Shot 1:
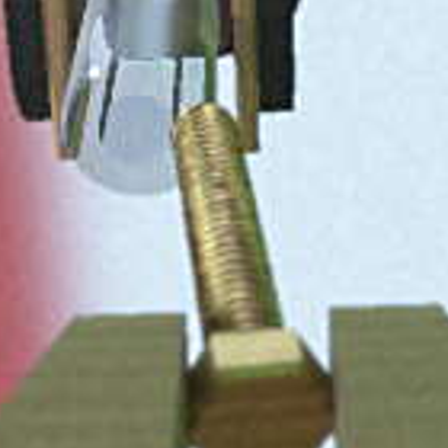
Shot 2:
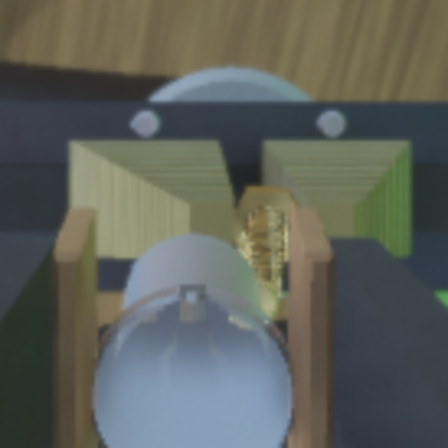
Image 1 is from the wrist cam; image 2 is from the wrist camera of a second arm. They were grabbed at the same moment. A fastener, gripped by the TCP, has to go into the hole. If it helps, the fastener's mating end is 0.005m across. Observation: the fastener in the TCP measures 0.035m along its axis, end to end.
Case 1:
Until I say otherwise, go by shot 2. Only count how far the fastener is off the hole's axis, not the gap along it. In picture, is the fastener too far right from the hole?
Yes
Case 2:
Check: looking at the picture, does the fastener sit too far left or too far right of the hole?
Too far right
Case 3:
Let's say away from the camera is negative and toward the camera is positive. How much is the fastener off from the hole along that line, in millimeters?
-1.6 mm
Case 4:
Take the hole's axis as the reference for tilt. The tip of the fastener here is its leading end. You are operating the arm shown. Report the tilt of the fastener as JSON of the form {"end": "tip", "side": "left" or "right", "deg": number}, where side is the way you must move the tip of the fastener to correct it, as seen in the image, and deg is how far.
{"end": "tip", "side": "right", "deg": 6}
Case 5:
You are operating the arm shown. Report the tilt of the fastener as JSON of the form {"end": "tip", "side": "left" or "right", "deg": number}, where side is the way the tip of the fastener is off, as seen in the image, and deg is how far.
{"end": "tip", "side": "left", "deg": 6}
